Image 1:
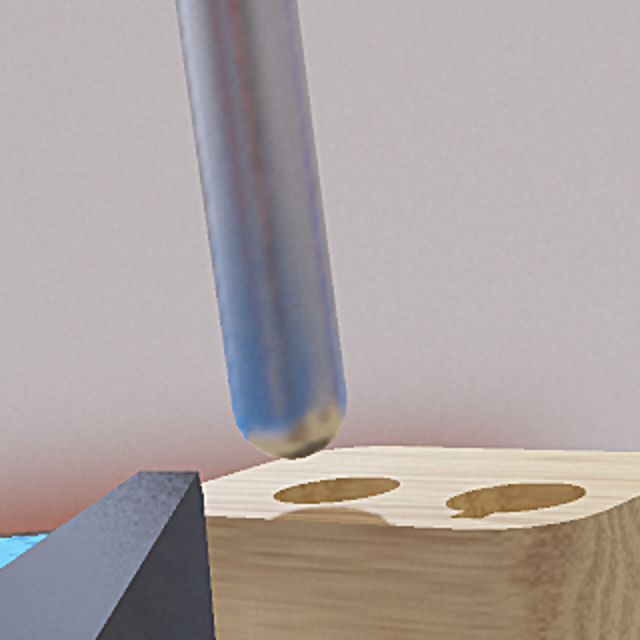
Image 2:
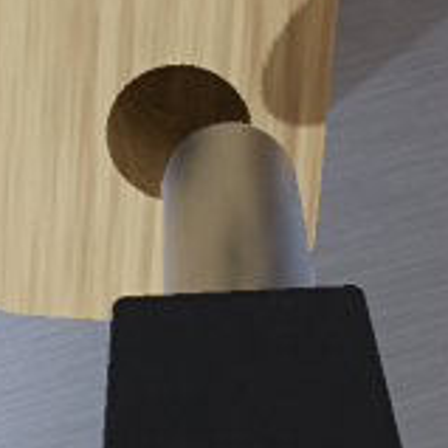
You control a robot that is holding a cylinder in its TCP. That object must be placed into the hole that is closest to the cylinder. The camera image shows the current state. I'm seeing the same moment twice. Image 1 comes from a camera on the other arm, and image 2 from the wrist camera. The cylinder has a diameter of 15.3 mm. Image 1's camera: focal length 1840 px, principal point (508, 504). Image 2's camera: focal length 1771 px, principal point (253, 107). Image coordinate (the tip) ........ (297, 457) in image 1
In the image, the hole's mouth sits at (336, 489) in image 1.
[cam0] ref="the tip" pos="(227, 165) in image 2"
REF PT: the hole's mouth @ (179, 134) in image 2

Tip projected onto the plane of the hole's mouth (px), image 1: (301, 498)
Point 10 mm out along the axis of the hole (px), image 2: (177, 164)
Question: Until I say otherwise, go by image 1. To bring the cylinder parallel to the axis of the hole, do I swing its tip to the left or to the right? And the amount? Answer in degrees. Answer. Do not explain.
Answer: Left, 1 deg
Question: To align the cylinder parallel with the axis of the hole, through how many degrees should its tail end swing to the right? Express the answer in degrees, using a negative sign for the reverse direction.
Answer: 1
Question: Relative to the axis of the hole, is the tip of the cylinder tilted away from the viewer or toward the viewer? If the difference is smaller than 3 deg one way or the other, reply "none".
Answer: none
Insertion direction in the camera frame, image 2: [-0.02, -0.33, 0.95]
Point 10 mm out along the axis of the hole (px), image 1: (328, 417)
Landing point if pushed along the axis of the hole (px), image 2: (227, 148)
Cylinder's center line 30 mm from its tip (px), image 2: (237, 275)
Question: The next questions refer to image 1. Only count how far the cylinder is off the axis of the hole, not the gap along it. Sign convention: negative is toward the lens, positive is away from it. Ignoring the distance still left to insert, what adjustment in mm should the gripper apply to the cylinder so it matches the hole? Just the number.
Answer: 3.6
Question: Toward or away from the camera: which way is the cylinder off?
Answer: Toward the camera
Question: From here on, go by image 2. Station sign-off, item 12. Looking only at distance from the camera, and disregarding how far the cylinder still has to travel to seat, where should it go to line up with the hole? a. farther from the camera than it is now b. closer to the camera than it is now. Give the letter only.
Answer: b
